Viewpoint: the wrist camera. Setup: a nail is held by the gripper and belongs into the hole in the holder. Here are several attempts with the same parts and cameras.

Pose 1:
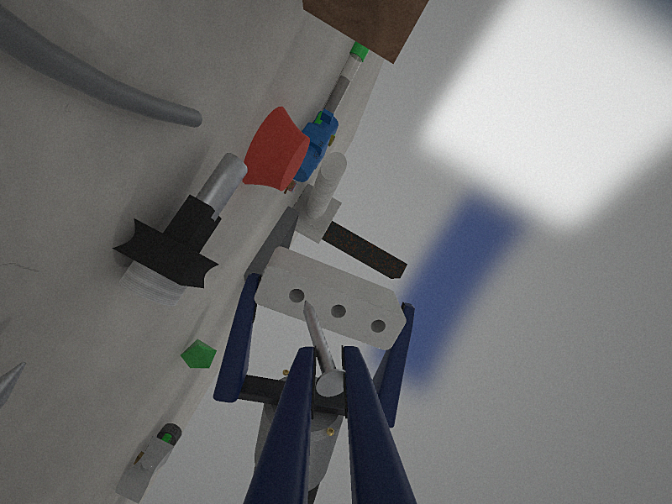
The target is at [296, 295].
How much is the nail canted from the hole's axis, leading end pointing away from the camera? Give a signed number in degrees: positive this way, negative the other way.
-4
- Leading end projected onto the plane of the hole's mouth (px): [306, 295]
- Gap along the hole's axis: 5.7 mm

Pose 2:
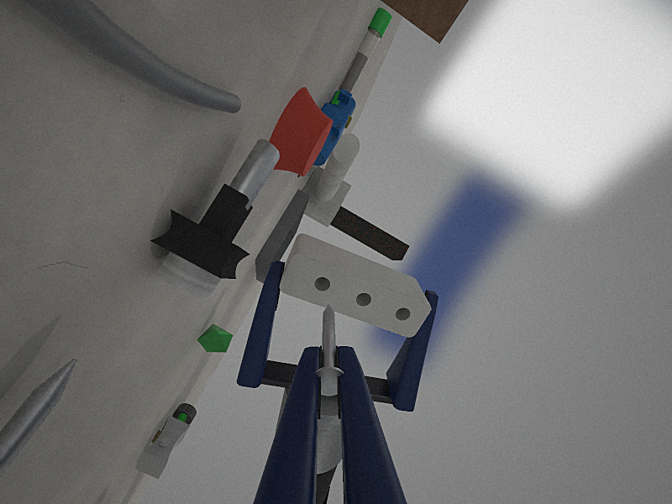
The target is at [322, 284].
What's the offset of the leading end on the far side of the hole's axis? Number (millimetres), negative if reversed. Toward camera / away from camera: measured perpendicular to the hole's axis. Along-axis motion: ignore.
9.5
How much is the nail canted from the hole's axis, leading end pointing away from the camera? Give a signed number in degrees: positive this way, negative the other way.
2
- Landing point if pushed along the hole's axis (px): [328, 299]
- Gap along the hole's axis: 5.3 mm

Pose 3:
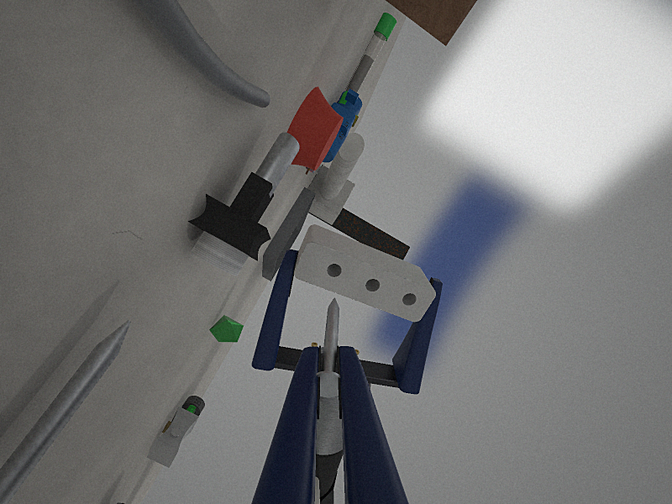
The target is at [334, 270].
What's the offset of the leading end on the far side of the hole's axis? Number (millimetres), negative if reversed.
7.5
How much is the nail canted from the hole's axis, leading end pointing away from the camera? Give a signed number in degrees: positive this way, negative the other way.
-4
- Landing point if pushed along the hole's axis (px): [333, 282]
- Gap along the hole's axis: 18.4 mm

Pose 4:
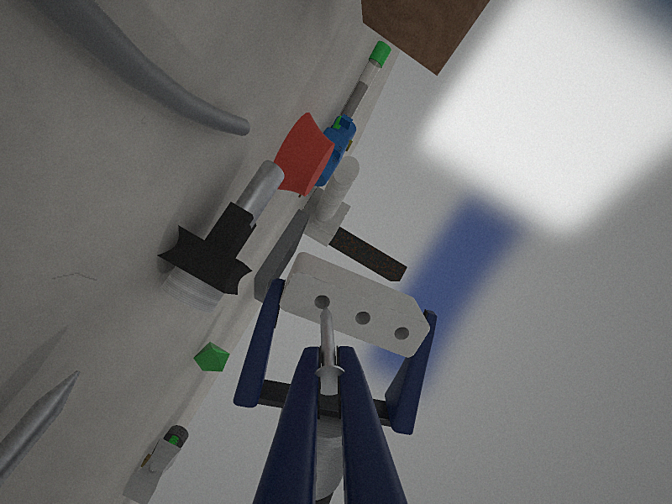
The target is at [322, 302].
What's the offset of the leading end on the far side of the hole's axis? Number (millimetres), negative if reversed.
1.3
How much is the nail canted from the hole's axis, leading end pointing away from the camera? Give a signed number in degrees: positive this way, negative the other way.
0
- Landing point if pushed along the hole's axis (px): [325, 304]
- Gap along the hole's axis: 2.8 mm

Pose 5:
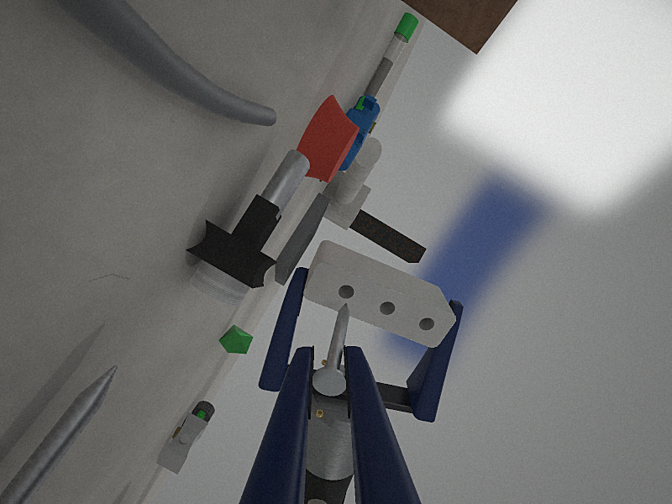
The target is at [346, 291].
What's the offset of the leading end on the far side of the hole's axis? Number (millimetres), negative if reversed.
5.0
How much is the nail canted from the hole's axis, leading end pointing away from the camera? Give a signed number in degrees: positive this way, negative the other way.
0
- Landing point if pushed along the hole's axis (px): [346, 299]
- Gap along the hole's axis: 3.8 mm

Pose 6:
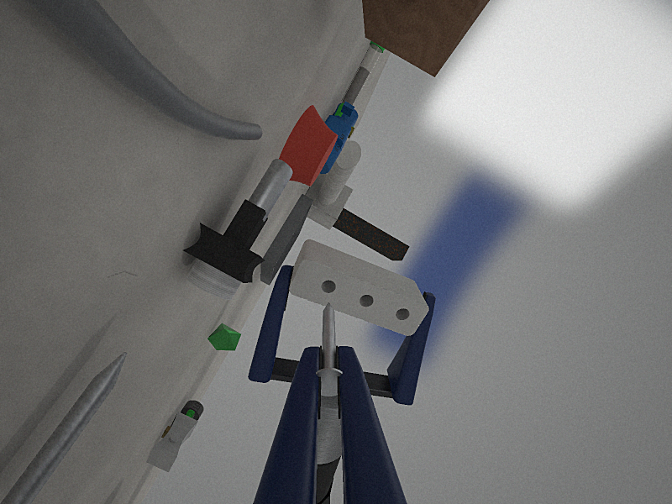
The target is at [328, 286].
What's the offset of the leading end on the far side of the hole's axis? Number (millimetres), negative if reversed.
0.0
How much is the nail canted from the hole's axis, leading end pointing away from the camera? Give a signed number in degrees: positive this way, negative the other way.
0
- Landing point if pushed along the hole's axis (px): [328, 286]
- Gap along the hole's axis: 17.6 mm

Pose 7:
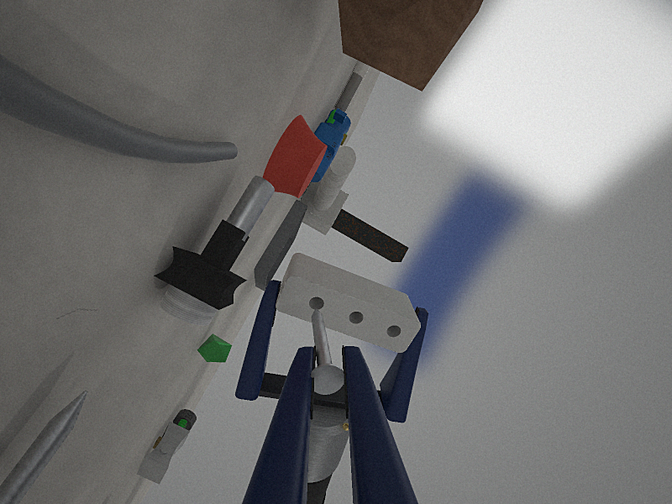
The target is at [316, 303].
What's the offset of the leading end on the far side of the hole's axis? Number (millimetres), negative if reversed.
-2.1
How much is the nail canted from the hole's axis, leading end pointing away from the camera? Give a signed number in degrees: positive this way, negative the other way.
6
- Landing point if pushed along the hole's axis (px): [316, 300]
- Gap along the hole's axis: 8.8 mm

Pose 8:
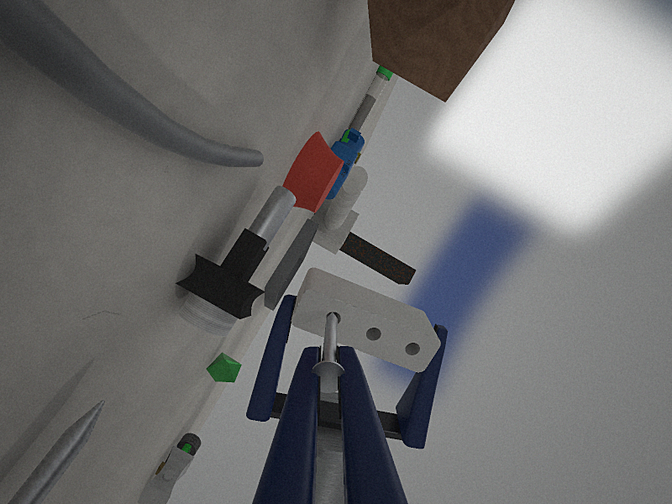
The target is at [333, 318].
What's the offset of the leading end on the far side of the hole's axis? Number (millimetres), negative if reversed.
-4.7
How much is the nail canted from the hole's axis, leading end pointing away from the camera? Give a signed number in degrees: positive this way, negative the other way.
5
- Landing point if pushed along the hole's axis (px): [332, 311]
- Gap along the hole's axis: 2.0 mm
